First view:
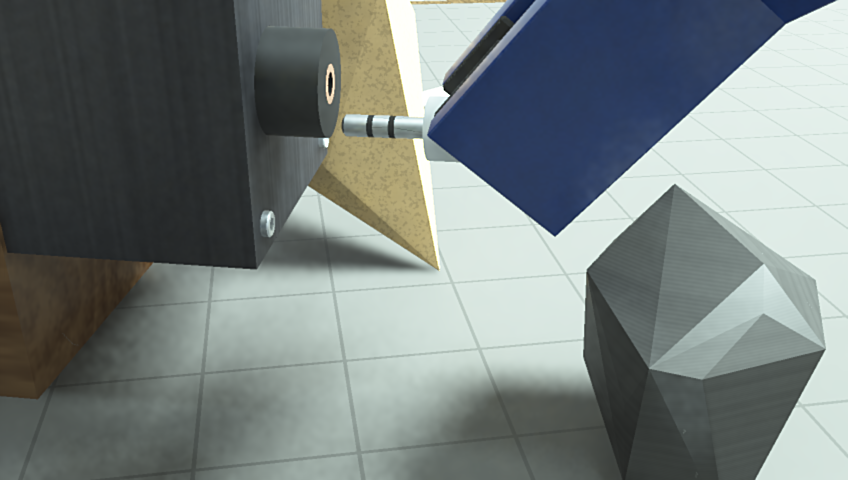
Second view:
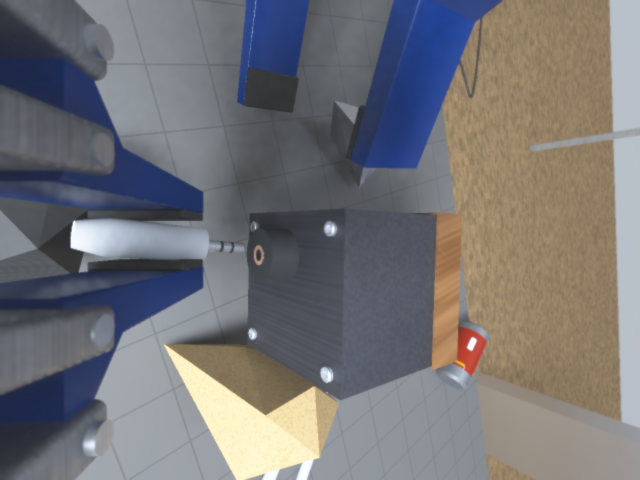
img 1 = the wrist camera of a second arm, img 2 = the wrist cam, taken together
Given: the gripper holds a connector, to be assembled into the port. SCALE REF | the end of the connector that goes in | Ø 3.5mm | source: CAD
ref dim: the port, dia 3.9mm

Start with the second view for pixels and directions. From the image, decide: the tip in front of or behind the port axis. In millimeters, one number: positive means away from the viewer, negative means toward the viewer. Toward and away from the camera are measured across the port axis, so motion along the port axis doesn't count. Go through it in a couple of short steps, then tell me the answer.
The second view: tip at (243, 248), port at (258, 255)
The first view: tip at (343, 125), port at (330, 84)
Let g be the gap along the axis, d the offset away from the second view's camera, and s the offset downward in the second view
s ≈ -2.3 mm
In the second view it looks 4.9 mm out along the axis: 0.88 g + 0.47 d + 0.01 s = 4.9
In the first view it looks 6.4 mm across the axis (down is positive): 0.93 d - 0.36 s = 6.4
Solving: g = 2.4 mm, d = 6.0 mm
=> +6.0

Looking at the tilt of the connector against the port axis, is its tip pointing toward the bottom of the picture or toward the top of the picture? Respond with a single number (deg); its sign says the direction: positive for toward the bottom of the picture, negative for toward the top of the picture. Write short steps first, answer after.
Tip at (243, 248)
30 mm back along its center line: (144, 240)
If it were straight, that would be at (143, 250)
The difference has a component of 9.7 px toward the top of the picture
At about 3.64 px/mm, that's 9.7 / 3.64 = 2.7 mm
Its tail end leans asin(2.7 / 30) = 5° that way, so its tip points toward the bottom of the picture
=> +5

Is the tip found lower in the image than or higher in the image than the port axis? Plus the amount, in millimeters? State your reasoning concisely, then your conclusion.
Tip at (243, 248), port at (258, 255)
Gap along the axis ≈ 2.4 mm
Pushed straight in, it lands at (250, 248)
Its miss has a component of 7.0 px toward the top of the picture
Scale that way ≈ 3.06 px/mm
Offset = 7.0 / 3.06 = 2.3 mm
=> higher, 2.3 mm

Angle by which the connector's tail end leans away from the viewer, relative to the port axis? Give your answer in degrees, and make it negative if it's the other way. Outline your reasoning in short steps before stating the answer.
If it were straight, the connector would be seen about 65° from end-on
It's seen about 62° from end-on
Its tail end leans 65 - 62 = 3° toward the viewer, so its tip points away from the viewer
=> -3
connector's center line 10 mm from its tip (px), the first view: (404, 127)
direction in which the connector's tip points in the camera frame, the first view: [-0.98, -0.06, 0.20]
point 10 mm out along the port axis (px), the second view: (228, 256)
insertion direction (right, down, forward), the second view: [0.79, 0.00, 0.61]
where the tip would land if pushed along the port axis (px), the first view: (329, 124)
